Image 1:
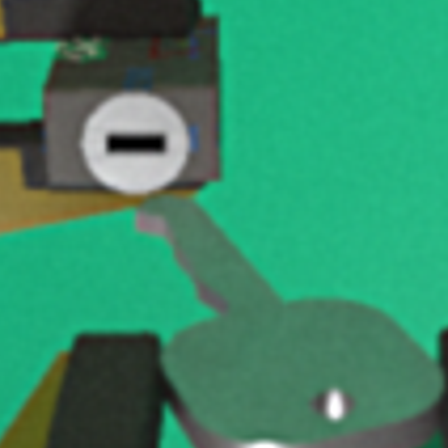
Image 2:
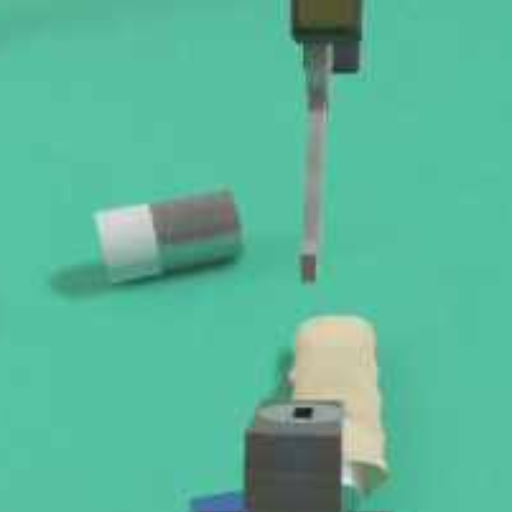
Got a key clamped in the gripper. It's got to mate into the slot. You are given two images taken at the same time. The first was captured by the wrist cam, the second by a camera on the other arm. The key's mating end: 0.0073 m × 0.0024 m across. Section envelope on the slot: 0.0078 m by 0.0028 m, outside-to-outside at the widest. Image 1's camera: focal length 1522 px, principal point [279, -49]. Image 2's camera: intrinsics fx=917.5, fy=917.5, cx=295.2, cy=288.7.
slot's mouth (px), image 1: [135, 143]
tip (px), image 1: [157, 205]
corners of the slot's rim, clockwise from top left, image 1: [104, 134], [165, 132], [166, 153], [105, 154]
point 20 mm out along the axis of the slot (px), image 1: [125, 207]
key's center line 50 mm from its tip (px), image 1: [337, 428]
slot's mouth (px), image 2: [303, 413]
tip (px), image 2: [308, 281]
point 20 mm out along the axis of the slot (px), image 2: [304, 275]
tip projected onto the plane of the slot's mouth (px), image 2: [306, 408]
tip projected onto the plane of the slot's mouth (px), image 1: [164, 145]
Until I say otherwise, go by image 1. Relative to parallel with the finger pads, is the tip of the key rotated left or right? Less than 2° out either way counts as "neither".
left
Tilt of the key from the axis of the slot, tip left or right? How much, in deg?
left, 20°
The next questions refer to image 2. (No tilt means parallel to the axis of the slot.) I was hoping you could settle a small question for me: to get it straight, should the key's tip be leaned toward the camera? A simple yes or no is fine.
No
